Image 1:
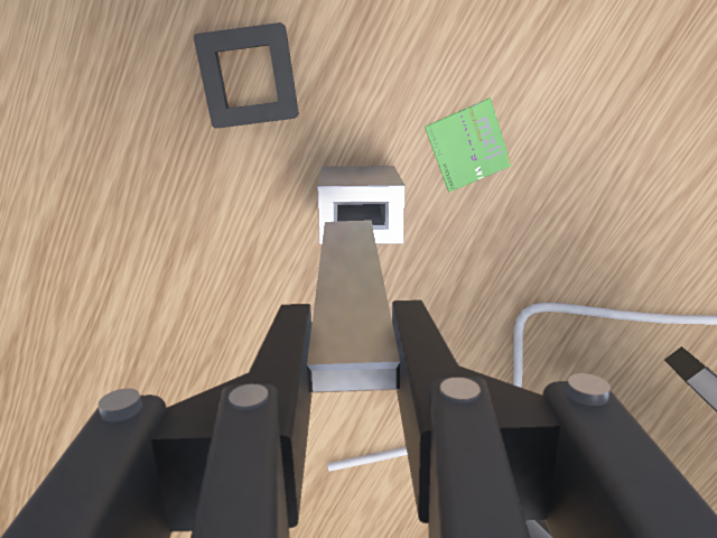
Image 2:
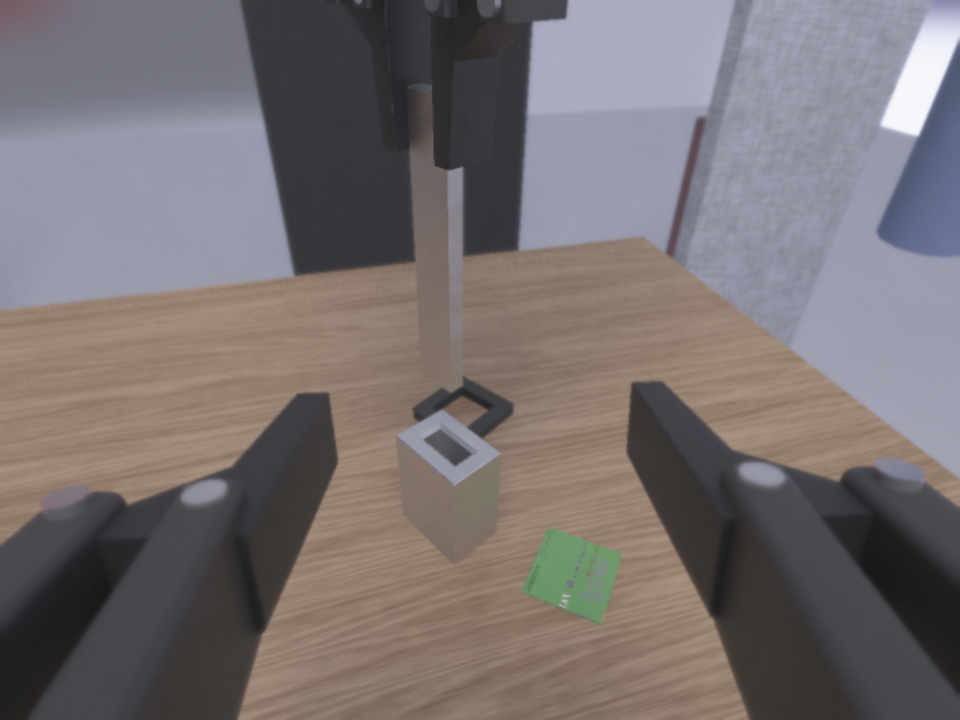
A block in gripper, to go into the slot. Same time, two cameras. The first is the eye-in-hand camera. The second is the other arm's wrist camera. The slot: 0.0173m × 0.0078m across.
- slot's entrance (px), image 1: (361, 215)
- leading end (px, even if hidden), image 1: (348, 228)
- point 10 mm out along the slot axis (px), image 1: (362, 223)
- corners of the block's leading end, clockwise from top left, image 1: (327, 223), (369, 222), (369, 233), (327, 234)
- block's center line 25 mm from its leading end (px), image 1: (349, 253)
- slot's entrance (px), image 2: (447, 443)
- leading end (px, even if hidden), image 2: (441, 380)
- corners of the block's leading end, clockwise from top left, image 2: (424, 374), (432, 369), (459, 387), (450, 392)
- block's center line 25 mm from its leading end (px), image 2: (439, 315)
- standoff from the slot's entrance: 23.7 mm
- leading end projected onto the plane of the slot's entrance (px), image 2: (443, 433)
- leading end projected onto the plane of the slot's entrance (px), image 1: (347, 210)

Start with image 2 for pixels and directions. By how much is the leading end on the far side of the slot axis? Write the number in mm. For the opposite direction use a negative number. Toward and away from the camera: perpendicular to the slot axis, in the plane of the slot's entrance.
5.1

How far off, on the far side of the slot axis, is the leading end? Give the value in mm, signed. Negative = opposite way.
5.1
